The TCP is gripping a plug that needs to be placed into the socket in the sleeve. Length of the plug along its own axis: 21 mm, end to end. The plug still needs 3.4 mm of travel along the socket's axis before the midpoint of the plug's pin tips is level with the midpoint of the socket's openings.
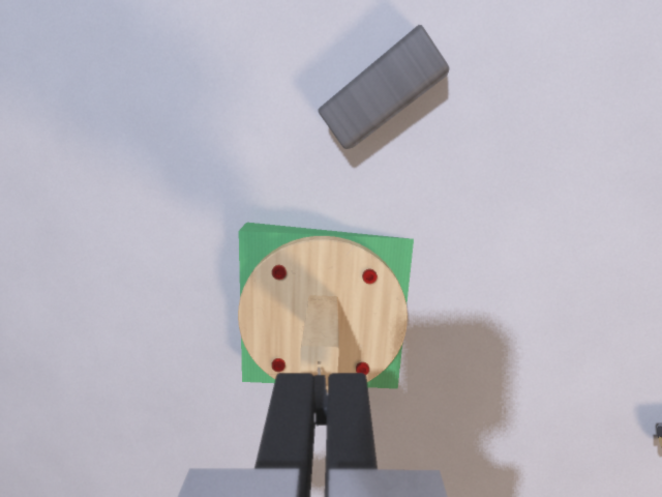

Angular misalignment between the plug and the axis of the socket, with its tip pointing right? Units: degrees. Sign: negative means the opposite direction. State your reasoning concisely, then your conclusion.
Tip at (318, 371)
20 mm back along its center line: (321, 414)
If it were straight, that would be at (315, 412)
The difference has a component of 6.0 px right
At about 3.56 px/mm, that's 6.0 / 3.56 = 1.7 mm
Its tail end leans asin(1.7 / 20) = 5° that way, so its tip points left
Final answer: -5
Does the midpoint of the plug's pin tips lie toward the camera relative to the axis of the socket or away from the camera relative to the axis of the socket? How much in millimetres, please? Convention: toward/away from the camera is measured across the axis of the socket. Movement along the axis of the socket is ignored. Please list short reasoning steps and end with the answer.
Tip at (318, 371), socket at (319, 366)
Gap along the axis ≈ 3.4 mm
Pushed straight in, it lands at (319, 365)
Its miss has a component of 1.2 px toward the camera
Scale that way ≈ 2.6 px/mm
Offset = 1.2 / 2.6 = 0.5 mm
Final answer: 0.5 mm toward
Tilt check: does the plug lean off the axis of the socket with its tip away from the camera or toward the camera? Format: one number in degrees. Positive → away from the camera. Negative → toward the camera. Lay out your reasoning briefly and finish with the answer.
Tip at (318, 371)
20 mm back along its center line: (321, 414)
If it were straight, that would be at (315, 412)
The difference has a component of 1.5 px away from the camera
At about 2.98 px/mm, that's 1.5 / 2.98 = 0.5 mm
Its tail end leans asin(0.5 / 20) = 1° that way, so its tip points toward the camera
Final answer: -1
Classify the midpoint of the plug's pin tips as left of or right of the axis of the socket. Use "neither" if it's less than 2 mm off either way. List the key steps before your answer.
Tip at (318, 371), socket at (319, 366)
Gap along the axis ≈ 3.4 mm
Pushed straight in, it lands at (319, 365)
Its miss has a component of 0.1 px right
Scale that way ≈ 2.98 px/mm
Offset = 0.1 / 2.98 = 0.0 mm
Final answer: neither
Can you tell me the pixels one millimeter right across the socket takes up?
3.0
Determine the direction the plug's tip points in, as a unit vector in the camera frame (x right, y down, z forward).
[-0.07, -0.32, 0.94]
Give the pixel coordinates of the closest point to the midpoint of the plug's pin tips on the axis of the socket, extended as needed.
(318, 372)
